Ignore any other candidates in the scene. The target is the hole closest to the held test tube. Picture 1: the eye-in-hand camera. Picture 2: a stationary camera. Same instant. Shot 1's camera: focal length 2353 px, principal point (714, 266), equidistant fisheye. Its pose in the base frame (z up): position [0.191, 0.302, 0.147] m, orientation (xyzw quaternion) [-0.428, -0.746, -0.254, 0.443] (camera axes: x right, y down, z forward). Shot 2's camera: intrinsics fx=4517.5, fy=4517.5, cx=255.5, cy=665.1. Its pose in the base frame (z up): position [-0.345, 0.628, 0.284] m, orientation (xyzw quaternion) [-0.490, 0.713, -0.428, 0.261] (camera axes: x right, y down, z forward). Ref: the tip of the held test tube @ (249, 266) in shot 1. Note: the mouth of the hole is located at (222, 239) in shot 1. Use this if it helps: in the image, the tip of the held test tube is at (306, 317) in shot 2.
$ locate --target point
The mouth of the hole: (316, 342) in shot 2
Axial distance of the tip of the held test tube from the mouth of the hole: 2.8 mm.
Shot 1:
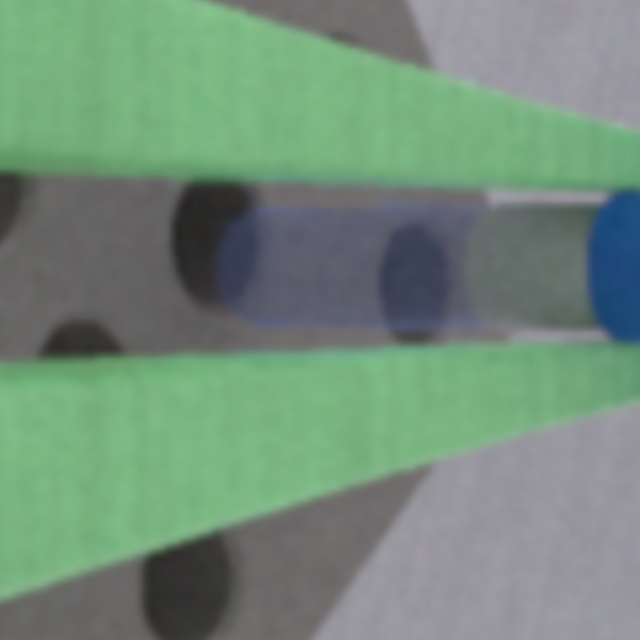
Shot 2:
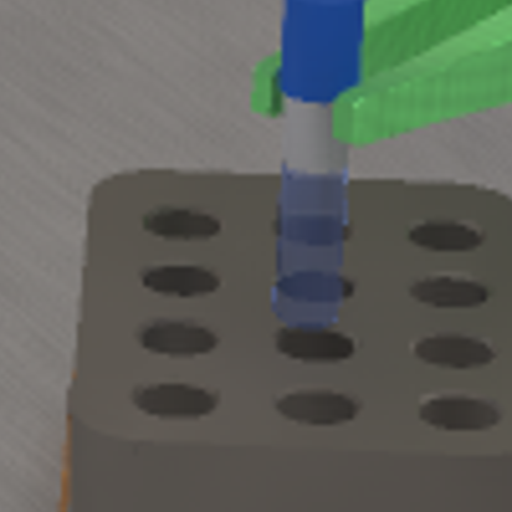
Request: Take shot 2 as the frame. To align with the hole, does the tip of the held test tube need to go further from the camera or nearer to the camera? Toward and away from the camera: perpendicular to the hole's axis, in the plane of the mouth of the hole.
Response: Nearer
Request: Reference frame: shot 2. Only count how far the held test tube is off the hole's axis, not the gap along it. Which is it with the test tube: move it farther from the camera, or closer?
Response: Move it closer to the camera, 1.3 mm.
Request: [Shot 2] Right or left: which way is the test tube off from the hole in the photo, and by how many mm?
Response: Left, 1.5 mm
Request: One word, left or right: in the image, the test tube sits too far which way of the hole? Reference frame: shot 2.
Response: left
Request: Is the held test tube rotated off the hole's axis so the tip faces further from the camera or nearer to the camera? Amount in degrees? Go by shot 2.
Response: 0°
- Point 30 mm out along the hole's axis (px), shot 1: (575, 236)
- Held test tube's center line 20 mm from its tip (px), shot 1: (481, 266)
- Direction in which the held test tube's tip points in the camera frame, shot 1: [-0.88, 0.00, 0.48]
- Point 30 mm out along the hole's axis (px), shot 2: (329, 122)
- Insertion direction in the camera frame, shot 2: [-0.05, 0.87, 0.50]
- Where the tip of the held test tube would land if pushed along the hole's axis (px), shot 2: (304, 336)
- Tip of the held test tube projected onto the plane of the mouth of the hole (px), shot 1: (220, 266)
